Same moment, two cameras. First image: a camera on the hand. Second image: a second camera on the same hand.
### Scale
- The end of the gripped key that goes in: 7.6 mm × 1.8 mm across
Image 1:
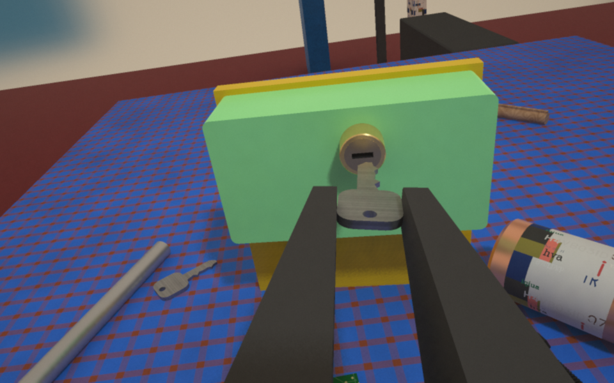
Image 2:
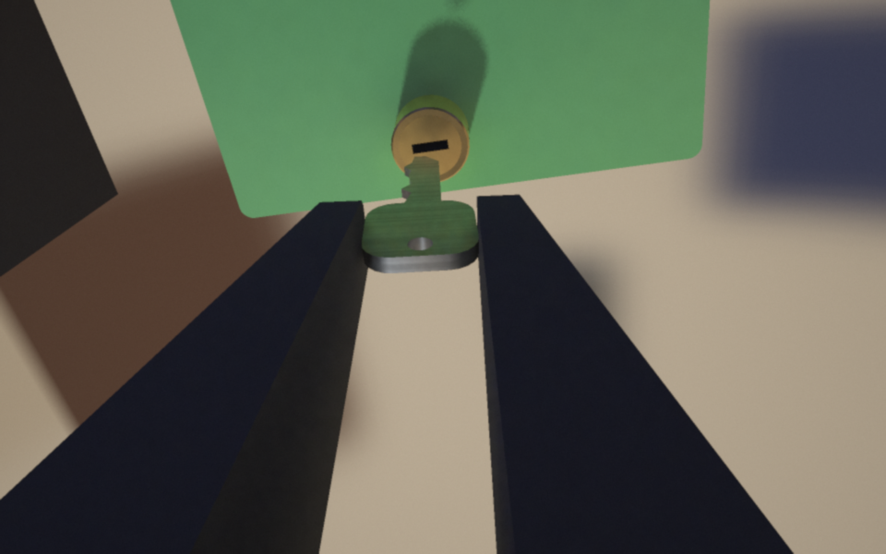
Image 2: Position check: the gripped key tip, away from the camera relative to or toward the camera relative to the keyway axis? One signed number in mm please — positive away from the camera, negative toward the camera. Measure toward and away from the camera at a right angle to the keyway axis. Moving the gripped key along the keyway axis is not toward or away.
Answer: 0.5
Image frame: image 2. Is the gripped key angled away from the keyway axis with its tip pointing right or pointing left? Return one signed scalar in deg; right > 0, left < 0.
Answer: -3
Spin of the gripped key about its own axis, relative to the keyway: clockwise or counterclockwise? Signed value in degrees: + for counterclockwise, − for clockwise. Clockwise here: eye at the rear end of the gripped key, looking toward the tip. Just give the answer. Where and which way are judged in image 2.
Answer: -6
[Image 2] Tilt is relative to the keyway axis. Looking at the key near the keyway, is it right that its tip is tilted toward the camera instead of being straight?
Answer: Yes
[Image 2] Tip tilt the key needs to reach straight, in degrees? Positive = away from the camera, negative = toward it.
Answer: +2°
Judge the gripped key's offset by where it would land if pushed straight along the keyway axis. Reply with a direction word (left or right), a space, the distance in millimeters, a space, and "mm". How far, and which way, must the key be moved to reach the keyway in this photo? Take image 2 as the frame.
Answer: right 1.8 mm
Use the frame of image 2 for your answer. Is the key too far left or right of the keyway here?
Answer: left
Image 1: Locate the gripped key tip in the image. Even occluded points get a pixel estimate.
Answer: [368, 164]
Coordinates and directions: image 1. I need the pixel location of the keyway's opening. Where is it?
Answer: [362, 155]
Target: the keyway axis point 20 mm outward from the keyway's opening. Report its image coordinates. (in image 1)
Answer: [364, 181]
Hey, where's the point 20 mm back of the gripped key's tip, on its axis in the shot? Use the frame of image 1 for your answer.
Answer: [369, 190]
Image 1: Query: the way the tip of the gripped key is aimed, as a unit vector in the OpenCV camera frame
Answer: [0.12, -0.46, 0.88]
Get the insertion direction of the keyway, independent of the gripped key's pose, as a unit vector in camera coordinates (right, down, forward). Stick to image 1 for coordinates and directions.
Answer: [0.08, -0.50, 0.86]
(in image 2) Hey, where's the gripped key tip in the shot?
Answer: [420, 160]
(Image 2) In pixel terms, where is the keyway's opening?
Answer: [430, 146]
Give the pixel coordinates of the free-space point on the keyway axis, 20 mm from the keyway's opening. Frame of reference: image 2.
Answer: [426, 180]
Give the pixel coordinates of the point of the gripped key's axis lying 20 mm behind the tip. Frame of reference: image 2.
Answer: [420, 203]
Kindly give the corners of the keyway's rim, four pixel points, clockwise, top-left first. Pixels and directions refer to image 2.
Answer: [411, 144], [447, 139], [448, 148], [413, 154]
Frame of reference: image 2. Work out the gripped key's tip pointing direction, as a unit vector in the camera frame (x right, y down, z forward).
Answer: [-0.03, -0.54, 0.84]
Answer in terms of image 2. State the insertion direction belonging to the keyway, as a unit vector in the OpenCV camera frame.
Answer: [0.02, -0.50, 0.87]
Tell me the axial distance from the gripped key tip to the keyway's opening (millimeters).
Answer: 7.9
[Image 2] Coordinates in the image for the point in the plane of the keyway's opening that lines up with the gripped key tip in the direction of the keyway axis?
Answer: [421, 148]
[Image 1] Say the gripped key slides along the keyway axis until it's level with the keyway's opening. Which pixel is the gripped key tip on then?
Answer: [367, 155]
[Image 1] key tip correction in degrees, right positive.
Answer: -2
